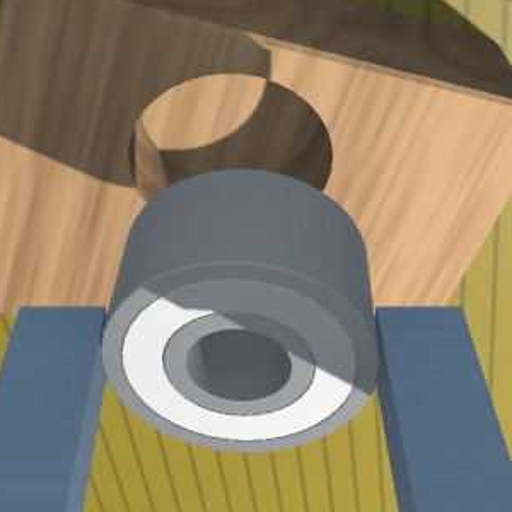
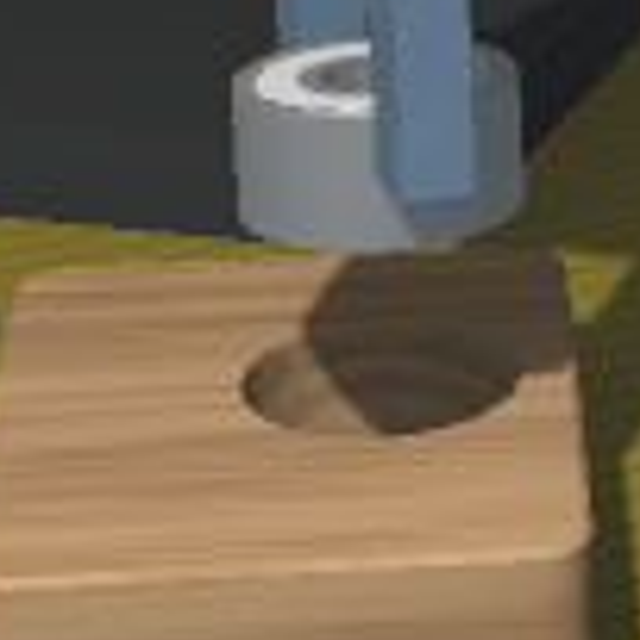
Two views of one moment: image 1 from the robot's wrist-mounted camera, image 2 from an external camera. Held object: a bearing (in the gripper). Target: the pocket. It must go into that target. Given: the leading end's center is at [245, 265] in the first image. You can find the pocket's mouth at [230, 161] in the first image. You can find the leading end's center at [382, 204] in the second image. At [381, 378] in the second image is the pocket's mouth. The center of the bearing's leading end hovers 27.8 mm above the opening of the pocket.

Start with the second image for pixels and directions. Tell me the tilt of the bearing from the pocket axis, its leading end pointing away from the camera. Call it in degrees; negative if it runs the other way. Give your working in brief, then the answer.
If it were straight, the bearing would be seen about 68° from end-on
It's seen about 71° from end-on
Its back end leans 71 - 68 = 3° away from the camera, so its leading end points towards the camera
Final answer: -3

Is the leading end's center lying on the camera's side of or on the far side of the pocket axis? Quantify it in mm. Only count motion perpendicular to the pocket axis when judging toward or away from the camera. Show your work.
The second image: leading end at [382, 204], pocket at [381, 378]
The first image: leading end at [245, 265], pocket at [230, 161]
Let g be the gap along the axis, d the offset away from the second image's camera, and s the offset to the right in the second image
s ≈ 1.1 mm
In the second image it looks 24.3 mm out along the axis: 0.91 g + 0.41 d = 24.3
In the first image it looks 2.8 mm across the axis (right is positive): -0.97 d + 0.23 s = 2.8
Solving: g = 27.9 mm, d = -2.6 mm
Final answer: 2.6 mm to the camera's side

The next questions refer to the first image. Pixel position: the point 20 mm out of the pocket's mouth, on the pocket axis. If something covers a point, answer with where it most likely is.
[229, 233]

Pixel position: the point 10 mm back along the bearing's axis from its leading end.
[242, 314]

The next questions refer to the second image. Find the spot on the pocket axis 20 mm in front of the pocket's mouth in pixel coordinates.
[376, 249]

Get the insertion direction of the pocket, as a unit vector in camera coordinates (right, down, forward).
[0.00, 0.96, 0.27]

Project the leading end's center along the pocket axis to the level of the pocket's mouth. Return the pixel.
[389, 385]

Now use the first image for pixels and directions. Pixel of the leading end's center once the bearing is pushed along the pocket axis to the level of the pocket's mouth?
[244, 159]
